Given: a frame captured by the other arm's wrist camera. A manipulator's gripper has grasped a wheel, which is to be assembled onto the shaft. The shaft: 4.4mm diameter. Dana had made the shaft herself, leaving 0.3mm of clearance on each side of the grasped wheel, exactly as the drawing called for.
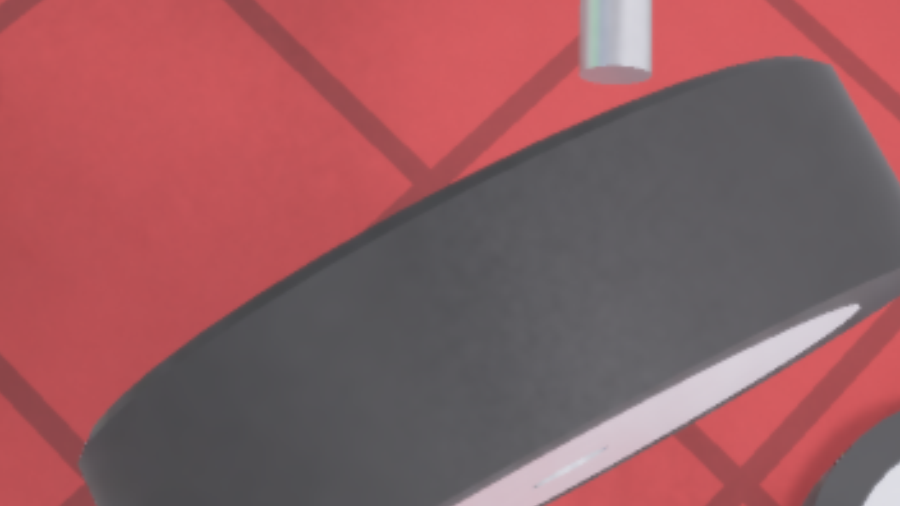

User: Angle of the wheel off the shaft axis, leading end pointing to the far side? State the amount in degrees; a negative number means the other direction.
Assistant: -1
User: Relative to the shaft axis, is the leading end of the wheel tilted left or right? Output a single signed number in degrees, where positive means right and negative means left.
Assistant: -29
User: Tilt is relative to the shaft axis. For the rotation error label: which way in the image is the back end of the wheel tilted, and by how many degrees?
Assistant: Right, 29°
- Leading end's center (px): [464, 262]
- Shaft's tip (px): [615, 75]
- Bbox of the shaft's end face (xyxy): [578, 65, 652, 84]
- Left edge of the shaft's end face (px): [578, 74]
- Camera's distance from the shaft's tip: 13.4 cm
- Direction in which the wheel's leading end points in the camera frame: [-0.47, -0.84, 0.26]
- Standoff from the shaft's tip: 11 mm
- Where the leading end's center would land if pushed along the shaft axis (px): [470, 73]
